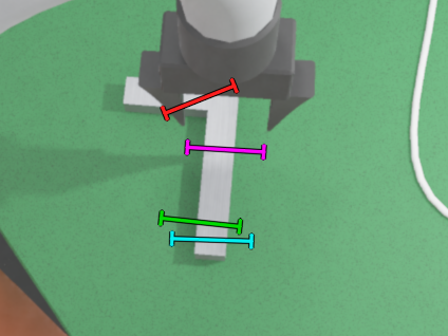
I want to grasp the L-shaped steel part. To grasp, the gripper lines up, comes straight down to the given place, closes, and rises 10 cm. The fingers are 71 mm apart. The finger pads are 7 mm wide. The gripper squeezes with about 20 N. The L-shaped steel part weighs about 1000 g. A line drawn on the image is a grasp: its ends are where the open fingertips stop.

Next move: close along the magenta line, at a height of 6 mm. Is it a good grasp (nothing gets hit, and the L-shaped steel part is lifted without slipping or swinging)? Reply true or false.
true
